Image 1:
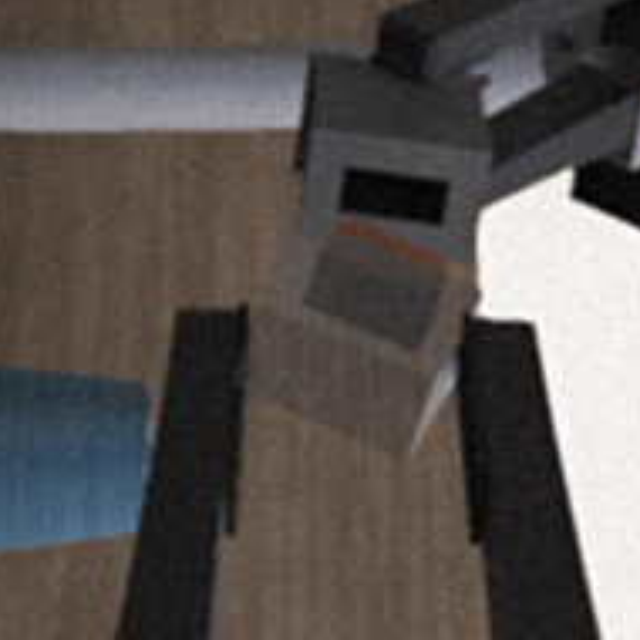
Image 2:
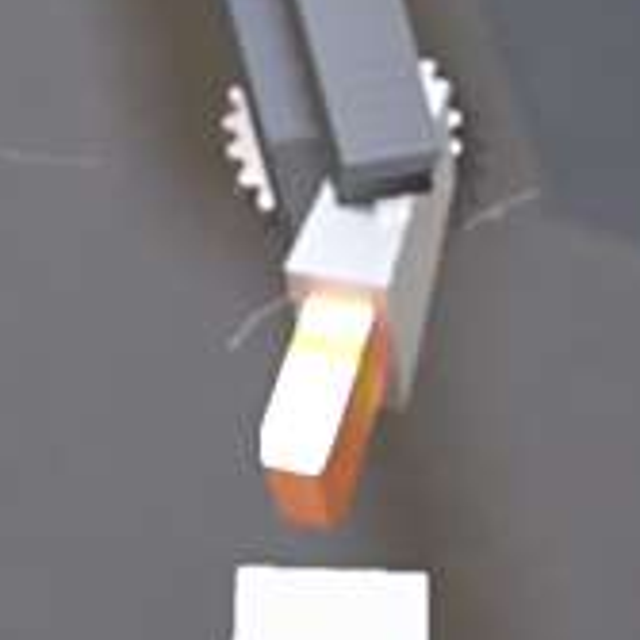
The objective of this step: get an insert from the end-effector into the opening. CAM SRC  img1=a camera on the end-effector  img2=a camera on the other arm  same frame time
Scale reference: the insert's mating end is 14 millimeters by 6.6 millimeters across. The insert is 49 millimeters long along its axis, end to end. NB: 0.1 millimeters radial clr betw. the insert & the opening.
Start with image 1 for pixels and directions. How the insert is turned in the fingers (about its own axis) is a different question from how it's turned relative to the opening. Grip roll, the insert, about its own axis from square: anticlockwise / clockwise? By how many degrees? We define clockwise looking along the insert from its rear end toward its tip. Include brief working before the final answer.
Across its tip, its midline runs from (349, 239) to (433, 274)
Square in the fingers, that would run from (346, 253) to (436, 259)
So it's rolled about 18° clockwise
Answer: 18° clockwise

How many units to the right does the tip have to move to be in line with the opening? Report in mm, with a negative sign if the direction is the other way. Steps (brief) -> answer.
Tip at (391, 256), opening at (393, 196)
Gap along the axis ≈ 10.2 mm
Pushed straight in, it lands at (389, 216)
Its miss has a component of 4.7 px to the left
Scale that way ≈ 7.52 px/mm
Offset = 4.7 / 7.52 = 0.6 mm
Answer: 0.6

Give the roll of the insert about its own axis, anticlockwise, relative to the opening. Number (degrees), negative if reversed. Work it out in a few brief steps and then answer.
Across its tip, its midline runs from (349, 239) to (433, 274)
Matched to the opening, that would run from (347, 247) to (435, 265)
So it's rolled about 11° clockwise
Answer: -11

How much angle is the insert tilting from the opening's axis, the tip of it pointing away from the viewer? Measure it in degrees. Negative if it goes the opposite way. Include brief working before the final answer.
Tip at (391, 256)
30 mm back along its center line: (359, 323)
If it were straight, that would be at (396, 406)
The difference has a component of 74.3 px toward the viewer
At about 8.45 px/mm, that's 74.3 / 8.45 = 8.8 mm
Its rear end leans asin(8.8 / 30) = 17° that way, so its tip points away from the viewer
Answer: 17

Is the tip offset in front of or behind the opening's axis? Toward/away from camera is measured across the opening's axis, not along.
Behind

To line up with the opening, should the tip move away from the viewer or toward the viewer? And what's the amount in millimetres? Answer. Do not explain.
2.9 mm toward

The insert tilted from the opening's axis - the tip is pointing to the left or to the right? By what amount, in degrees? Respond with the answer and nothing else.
7° right

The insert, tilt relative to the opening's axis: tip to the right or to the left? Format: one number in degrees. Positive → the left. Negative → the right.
-7
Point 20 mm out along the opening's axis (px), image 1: (397, 277)
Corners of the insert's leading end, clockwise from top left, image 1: (356, 219), (440, 254), (426, 294), (342, 258)
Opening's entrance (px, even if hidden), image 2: (326, 601)
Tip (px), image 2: (298, 495)
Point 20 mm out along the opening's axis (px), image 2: (329, 401)
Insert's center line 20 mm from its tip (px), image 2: (352, 330)
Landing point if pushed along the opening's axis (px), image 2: (295, 600)

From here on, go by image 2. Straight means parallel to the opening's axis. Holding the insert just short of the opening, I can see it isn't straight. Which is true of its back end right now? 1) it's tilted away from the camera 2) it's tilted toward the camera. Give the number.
1

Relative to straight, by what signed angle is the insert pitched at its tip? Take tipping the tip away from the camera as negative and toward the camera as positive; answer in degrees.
+11°
